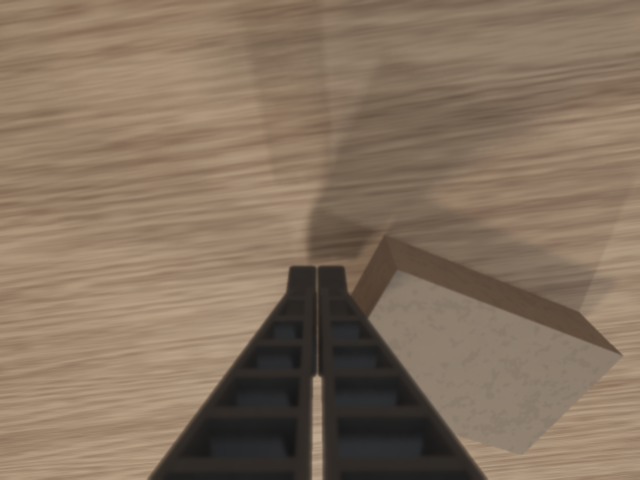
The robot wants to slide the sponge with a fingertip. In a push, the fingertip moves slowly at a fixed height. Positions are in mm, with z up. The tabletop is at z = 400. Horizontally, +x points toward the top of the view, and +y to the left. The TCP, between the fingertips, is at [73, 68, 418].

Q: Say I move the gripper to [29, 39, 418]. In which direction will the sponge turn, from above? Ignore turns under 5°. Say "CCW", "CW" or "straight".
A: CCW

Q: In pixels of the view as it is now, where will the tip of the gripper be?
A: [392, 382]

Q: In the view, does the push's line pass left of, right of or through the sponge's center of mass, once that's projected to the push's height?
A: Left of it
